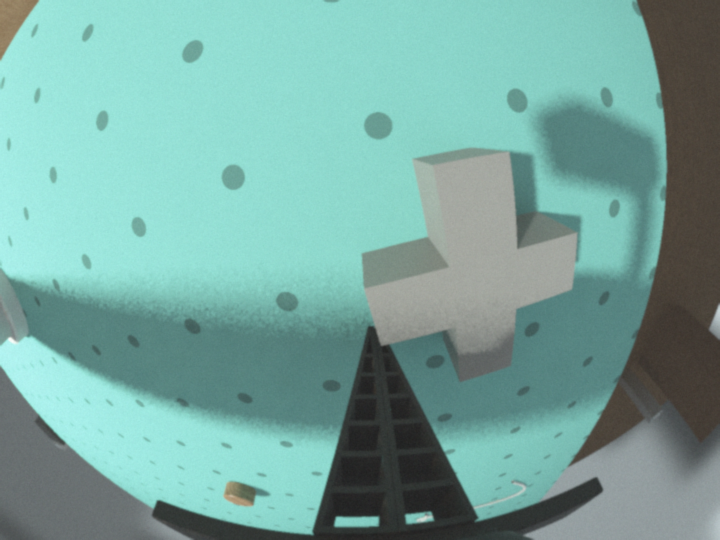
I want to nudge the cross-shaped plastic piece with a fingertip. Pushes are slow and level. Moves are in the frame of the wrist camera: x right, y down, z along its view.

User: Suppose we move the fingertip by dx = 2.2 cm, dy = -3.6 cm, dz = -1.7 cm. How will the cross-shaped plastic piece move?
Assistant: It slides, and turns clockwise by about 30° (seen from above).

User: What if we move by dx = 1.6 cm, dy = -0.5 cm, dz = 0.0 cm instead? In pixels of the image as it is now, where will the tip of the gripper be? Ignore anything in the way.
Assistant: (408, 325)
